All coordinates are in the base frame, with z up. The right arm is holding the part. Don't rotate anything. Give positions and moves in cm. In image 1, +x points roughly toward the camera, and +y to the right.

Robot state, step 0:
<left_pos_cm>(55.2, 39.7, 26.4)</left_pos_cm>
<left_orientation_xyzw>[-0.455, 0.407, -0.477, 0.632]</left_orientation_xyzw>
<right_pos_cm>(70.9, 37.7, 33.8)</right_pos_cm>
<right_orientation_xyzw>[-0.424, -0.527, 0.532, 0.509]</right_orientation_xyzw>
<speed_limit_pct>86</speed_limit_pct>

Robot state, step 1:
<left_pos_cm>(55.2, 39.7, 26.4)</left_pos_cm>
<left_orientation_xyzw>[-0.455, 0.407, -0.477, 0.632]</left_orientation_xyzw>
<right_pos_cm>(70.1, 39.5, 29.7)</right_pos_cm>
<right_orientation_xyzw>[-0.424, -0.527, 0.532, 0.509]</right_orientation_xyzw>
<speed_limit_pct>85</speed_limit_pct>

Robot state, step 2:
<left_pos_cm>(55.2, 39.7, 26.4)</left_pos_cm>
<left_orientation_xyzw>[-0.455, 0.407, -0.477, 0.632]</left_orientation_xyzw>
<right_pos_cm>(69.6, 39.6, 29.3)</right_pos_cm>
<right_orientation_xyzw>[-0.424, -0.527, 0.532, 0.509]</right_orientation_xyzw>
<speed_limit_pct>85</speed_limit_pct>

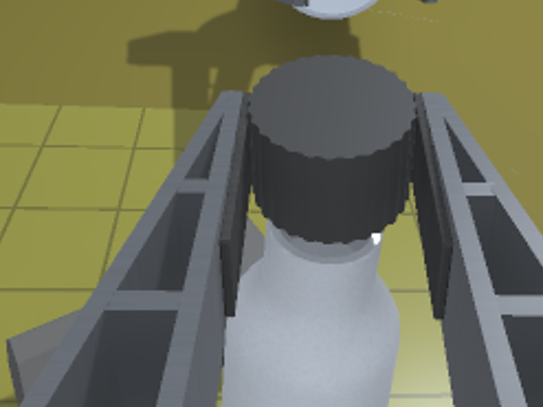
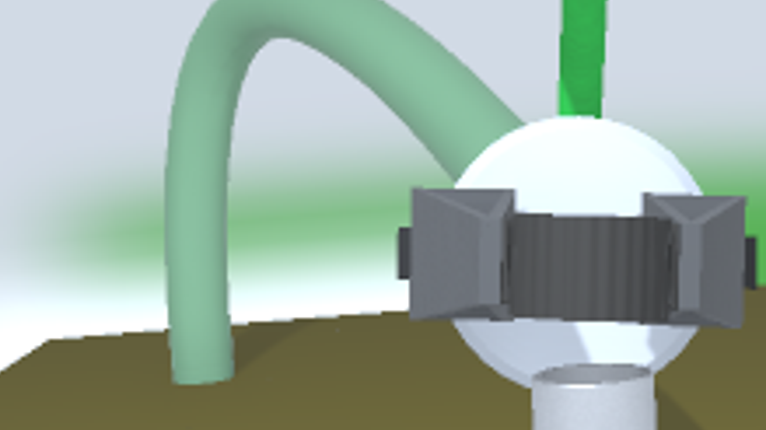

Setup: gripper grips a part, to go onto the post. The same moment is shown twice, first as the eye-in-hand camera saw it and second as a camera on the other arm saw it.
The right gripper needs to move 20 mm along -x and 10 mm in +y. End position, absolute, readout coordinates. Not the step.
(67.6, 40.6, 29.3)
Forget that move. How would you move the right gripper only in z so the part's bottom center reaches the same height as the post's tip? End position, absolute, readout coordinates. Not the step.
(69.6, 39.6, 28.2)
